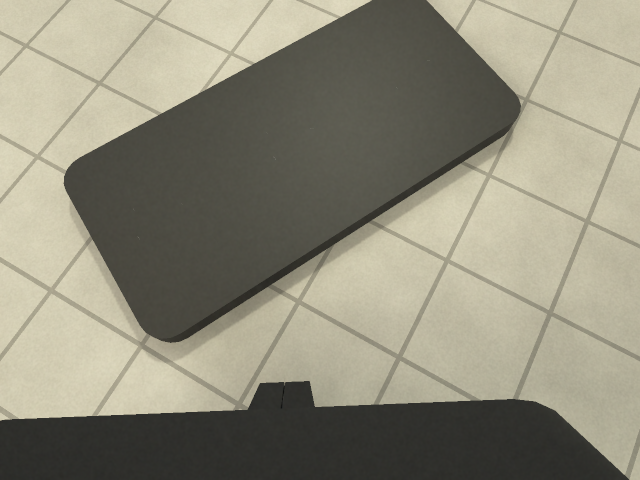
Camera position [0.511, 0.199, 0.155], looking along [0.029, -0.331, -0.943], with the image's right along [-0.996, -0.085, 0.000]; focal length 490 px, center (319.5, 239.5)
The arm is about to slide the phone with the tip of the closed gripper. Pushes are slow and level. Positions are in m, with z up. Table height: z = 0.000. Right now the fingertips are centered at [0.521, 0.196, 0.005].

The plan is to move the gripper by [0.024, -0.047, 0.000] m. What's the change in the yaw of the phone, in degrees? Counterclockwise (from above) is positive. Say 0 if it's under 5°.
-15
